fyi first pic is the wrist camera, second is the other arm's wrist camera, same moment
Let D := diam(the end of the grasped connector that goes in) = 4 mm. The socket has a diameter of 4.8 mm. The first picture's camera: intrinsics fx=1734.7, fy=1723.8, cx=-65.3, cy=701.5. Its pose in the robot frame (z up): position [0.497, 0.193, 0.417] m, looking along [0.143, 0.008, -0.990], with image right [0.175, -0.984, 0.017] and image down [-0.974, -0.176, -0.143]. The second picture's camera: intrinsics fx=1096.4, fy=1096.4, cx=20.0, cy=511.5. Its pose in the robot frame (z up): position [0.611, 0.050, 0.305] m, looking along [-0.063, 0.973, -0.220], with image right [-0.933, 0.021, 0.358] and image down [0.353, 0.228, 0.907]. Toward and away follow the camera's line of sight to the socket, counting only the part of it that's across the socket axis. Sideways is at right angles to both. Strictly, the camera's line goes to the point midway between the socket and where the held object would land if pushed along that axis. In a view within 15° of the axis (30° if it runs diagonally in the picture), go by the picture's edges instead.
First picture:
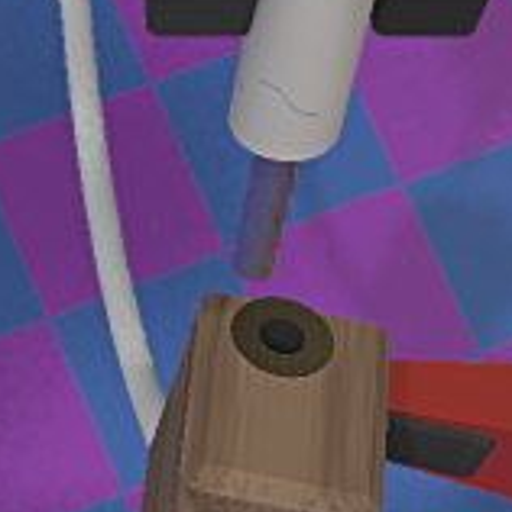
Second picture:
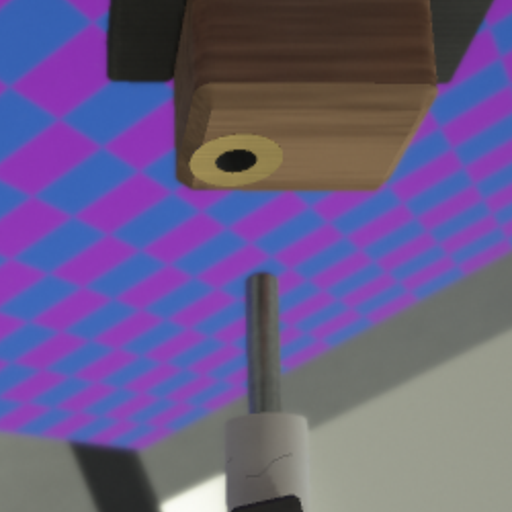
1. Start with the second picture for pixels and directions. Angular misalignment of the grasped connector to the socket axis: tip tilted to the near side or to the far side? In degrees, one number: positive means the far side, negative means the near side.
-6
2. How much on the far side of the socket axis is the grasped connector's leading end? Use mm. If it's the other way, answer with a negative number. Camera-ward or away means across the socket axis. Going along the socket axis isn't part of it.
6.7
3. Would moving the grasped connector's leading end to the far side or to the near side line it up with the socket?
Near side
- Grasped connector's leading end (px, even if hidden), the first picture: [251, 270]
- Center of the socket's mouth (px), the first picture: [282, 336]
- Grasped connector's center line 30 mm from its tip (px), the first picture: [310, 4]
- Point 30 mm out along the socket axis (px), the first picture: [379, 106]
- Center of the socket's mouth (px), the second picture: [236, 160]
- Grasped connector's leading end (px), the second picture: [261, 275]
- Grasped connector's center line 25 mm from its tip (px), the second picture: [267, 480]
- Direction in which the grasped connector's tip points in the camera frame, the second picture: [0.00, -0.99, 0.15]
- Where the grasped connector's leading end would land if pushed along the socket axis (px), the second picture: [257, 189]
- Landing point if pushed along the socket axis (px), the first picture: [220, 351]
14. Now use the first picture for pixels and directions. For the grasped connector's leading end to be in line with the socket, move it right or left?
Right
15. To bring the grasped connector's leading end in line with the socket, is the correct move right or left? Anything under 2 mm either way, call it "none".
Right
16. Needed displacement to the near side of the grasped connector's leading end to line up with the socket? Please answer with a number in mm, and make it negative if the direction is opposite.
-4.9
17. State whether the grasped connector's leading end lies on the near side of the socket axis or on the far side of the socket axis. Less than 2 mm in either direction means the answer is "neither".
Near side
